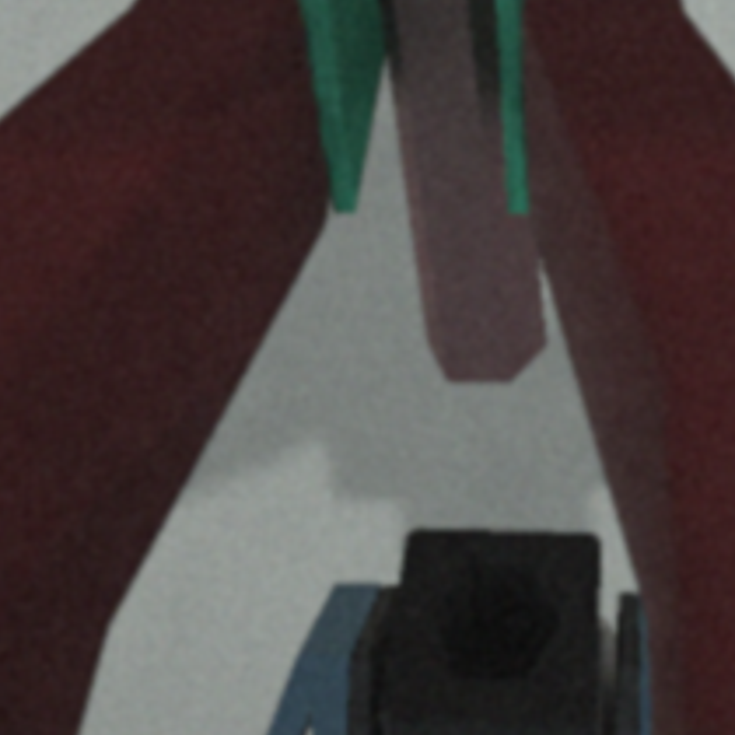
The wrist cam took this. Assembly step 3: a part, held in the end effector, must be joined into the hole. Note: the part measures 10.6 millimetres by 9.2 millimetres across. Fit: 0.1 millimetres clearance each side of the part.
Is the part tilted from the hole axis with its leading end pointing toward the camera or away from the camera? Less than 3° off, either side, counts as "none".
Toward

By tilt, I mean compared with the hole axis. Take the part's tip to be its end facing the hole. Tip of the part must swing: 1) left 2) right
1

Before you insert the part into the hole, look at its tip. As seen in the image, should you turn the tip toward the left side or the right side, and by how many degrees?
The left side, 2 degrees

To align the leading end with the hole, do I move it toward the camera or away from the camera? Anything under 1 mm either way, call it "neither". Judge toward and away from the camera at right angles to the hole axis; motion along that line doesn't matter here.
Toward

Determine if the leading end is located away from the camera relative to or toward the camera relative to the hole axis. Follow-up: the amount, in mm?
Away, 16 mm

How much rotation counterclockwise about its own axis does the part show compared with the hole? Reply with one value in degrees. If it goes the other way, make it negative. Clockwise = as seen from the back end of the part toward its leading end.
-4
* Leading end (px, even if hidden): (487,347)
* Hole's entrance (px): (496,619)
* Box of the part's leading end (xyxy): [435, 313, 538, 383]
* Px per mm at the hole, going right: 12.2
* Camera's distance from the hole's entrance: 12.0 cm
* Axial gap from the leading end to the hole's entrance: 14 mm
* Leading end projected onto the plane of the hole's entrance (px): (493,441)
